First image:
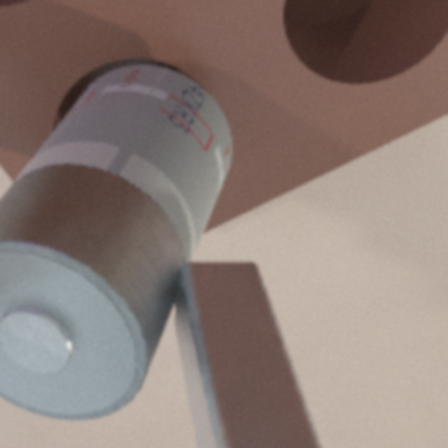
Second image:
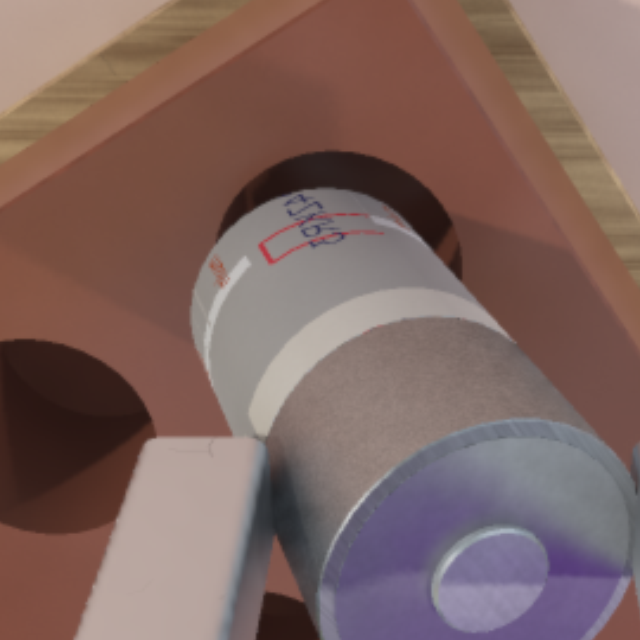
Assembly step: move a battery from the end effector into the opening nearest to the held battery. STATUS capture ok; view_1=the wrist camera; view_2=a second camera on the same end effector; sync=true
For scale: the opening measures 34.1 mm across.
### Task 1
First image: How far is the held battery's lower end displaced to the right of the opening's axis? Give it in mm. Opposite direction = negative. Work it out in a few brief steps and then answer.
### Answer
Tip at (150, 139), opening at (134, 132)
Gap along the axis ≈ 6.9 mm
Pushed straight in, it lands at (147, 123)
Its miss has a component of 15.2 px to the right
Scale that way ≈ 4.79 px/mm
Offset = 15.2 / 4.79 = 3.2 mm
Answer: 3.2

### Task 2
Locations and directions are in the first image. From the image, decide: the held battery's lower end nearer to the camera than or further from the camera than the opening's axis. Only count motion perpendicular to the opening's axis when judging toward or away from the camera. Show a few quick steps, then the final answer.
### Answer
The first image: tip at (150, 139), opening at (134, 132)
The second image: tip at (314, 303), opening at (338, 267)
Let g be the gap along the axis, d the offset away from the first image's camera, and s the offset to the right in the first image
s ≈ 3.2 mm
In the first image it looks 2.0 mm out along the axis: 0.49 g + 0.87 d - 0.02 s = 2.0
In the second image it looks 5.4 mm out along the axis: 0.44 g - 0.83 d + 0.35 s = 5.4
Solving: g = 6.9 mm, d = -1.5 mm
Answer: nearer

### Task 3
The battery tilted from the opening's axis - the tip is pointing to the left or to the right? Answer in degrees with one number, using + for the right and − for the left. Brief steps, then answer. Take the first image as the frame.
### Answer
Tip at (150, 139)
50 mm back along its center line: (63, 290)
If it were straight, that would be at (181, 301)
The difference has a component of 115.0 px to the left
At about 6.55 px/mm, that's 115.0 / 6.55 = 17.6 mm
Its tail end leans asin(17.6 / 50) = 21° that way, so its tip points to the right
Answer: 21
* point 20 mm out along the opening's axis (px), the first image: (141, 183)
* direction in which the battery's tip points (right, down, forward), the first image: [0.36, -0.49, 0.80]
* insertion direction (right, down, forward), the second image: [0.00, -0.44, 0.90]
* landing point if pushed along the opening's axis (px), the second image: (318, 281)

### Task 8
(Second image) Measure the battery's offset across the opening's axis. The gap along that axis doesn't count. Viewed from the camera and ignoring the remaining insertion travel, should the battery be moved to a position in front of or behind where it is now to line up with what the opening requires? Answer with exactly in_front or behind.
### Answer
in_front

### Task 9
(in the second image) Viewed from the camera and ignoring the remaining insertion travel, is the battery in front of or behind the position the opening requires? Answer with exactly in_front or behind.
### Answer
behind
